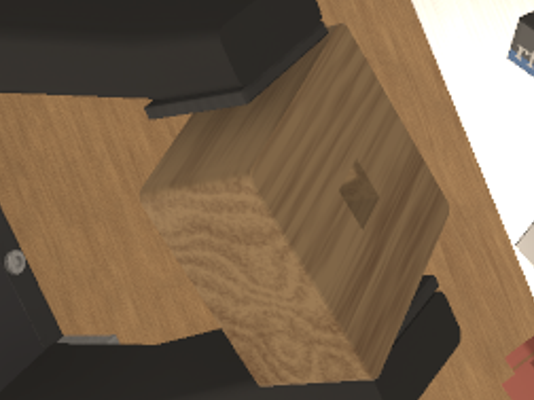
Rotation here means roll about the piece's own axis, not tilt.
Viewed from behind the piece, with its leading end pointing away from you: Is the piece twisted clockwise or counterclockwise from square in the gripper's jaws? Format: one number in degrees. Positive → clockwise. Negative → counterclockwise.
10
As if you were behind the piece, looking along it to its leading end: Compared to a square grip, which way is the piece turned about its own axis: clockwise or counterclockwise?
Clockwise
